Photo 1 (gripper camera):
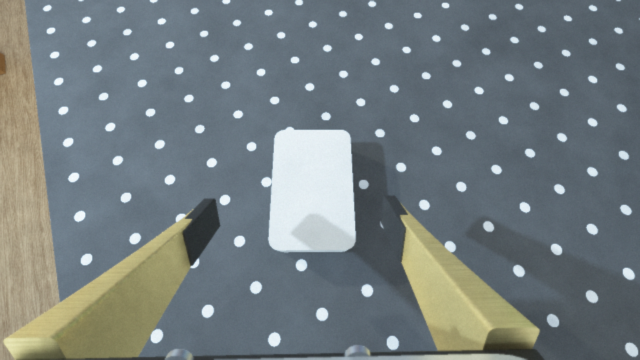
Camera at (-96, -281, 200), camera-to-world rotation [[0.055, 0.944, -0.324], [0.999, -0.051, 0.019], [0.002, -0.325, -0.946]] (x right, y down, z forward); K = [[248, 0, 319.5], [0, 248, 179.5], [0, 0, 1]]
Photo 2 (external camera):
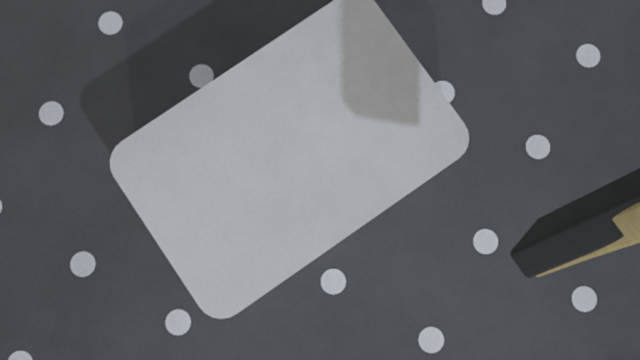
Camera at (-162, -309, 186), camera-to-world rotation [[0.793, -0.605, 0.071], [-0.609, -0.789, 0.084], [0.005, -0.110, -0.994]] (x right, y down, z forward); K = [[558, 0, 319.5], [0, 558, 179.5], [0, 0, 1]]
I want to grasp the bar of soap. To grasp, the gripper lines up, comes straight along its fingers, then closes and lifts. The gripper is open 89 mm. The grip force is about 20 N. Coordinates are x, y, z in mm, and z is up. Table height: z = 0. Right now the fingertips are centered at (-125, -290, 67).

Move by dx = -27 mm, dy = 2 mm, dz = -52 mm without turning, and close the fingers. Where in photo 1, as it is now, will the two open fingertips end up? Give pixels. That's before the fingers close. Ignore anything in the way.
(249, 191) and (363, 189)

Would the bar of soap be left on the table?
No
